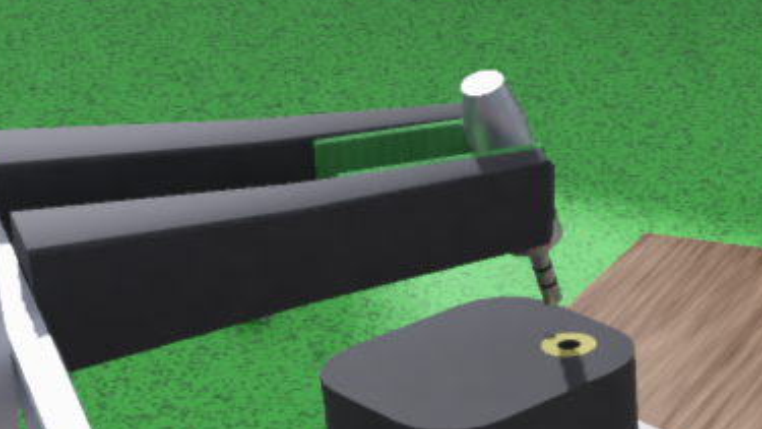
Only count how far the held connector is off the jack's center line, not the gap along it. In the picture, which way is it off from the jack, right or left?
left
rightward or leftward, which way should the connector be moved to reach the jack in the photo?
rightward
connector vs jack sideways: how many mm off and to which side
2.1 mm, left
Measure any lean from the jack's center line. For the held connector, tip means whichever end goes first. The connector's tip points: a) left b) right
b
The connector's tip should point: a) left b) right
a
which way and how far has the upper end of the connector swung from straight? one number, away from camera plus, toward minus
-12.6°
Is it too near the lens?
No
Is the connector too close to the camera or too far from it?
Too far
